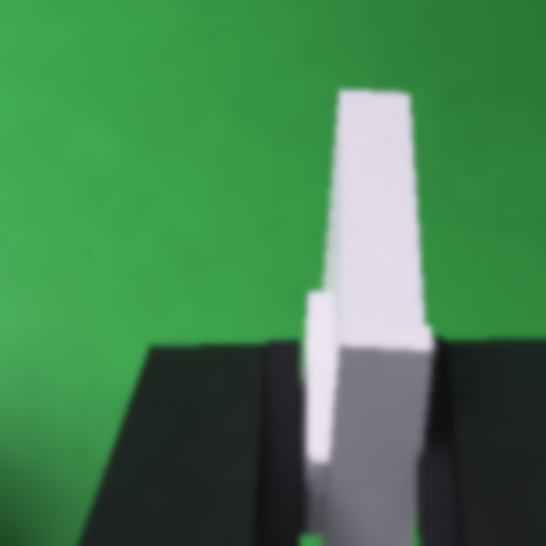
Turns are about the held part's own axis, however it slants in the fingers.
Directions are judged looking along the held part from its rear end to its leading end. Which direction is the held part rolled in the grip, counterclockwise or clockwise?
Clockwise
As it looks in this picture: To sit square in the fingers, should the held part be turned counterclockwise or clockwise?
Counterclockwise
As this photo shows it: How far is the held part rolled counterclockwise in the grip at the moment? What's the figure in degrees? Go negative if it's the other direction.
-5
